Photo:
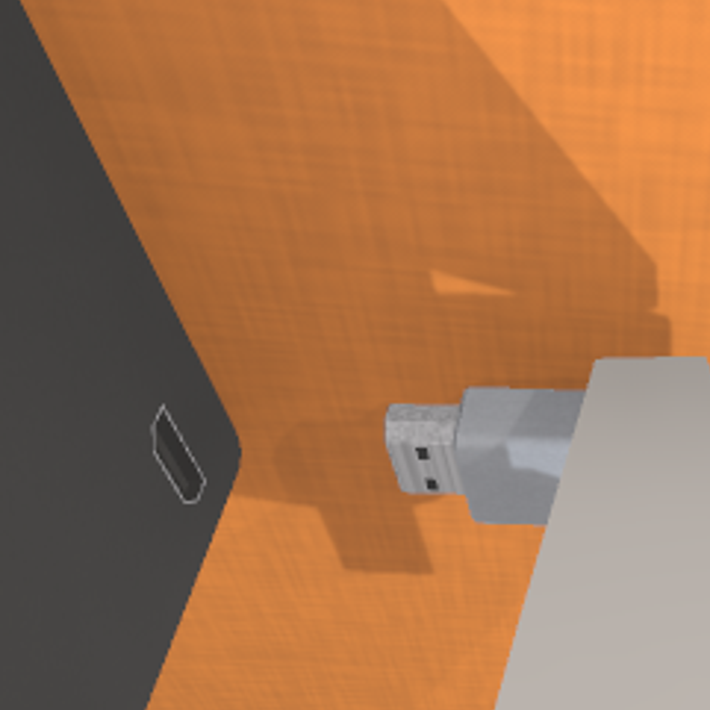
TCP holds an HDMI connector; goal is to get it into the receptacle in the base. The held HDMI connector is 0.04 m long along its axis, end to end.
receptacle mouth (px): (177, 461)
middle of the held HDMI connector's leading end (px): (396, 454)
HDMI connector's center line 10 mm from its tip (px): (476, 456)
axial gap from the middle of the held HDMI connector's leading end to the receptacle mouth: 28 mm
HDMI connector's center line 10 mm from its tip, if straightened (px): (476, 456)
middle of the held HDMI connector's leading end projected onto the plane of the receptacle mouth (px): (170, 447)
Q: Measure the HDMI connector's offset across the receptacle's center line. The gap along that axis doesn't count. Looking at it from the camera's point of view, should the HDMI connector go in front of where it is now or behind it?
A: behind
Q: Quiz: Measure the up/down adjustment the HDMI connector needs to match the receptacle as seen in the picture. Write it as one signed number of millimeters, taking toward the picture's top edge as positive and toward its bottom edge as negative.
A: -2 mm
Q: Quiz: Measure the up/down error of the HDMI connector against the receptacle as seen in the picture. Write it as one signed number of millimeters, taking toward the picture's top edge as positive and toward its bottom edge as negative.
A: +2 mm
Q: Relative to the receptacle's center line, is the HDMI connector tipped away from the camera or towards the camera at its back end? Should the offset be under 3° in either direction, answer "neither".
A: neither
